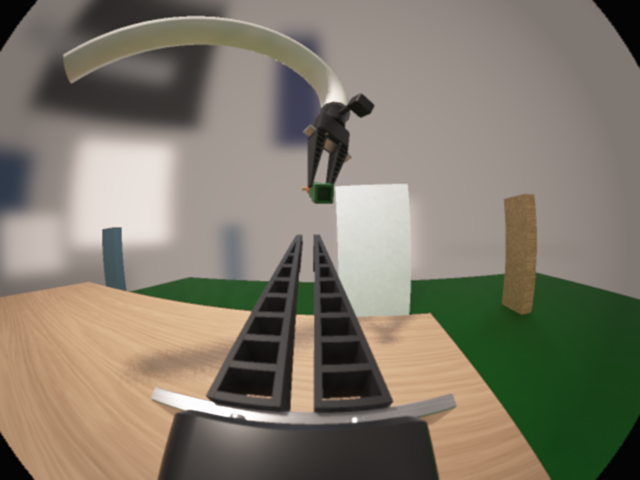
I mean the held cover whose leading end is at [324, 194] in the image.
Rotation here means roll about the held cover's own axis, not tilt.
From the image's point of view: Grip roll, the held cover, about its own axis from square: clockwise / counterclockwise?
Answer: Counterclockwise

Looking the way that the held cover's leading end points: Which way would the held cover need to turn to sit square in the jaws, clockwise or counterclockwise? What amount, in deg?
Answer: 32 deg counterclockwise

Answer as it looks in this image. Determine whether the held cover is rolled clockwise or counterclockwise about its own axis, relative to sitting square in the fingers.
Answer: Counterclockwise

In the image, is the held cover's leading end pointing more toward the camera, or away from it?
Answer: Toward

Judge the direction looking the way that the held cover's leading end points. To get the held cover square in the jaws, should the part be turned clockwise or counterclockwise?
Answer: Counterclockwise
